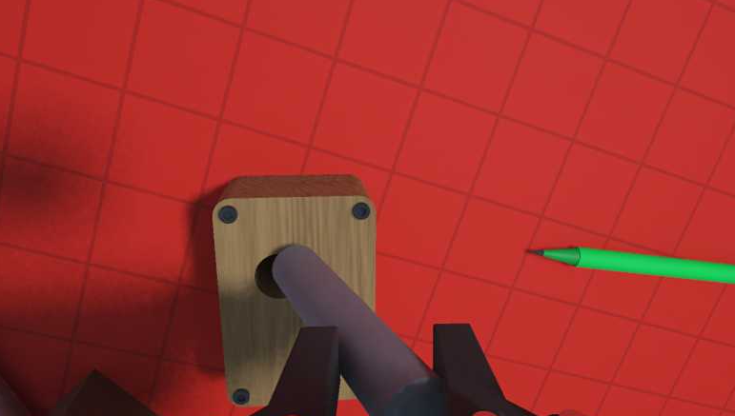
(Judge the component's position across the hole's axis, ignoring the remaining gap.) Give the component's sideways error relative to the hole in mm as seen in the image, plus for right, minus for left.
+5.2 mm

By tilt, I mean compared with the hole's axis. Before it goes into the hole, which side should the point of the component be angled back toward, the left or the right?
It should be angled back toward the right.

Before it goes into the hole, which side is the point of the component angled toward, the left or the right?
It's angled toward the left.

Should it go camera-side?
No.

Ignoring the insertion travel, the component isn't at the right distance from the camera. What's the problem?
It's too close to the camera.
